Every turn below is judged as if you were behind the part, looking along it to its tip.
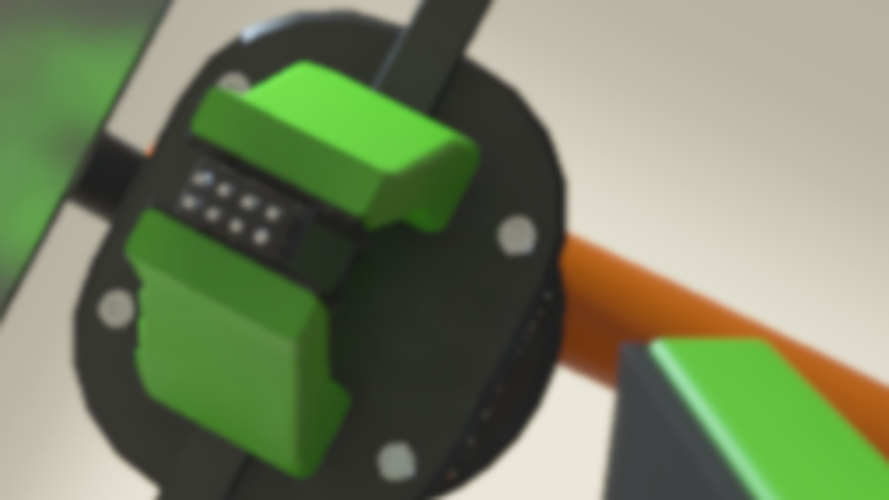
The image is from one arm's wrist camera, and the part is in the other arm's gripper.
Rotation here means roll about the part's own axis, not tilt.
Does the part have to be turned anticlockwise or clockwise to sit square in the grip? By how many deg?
Anticlockwise, 2°
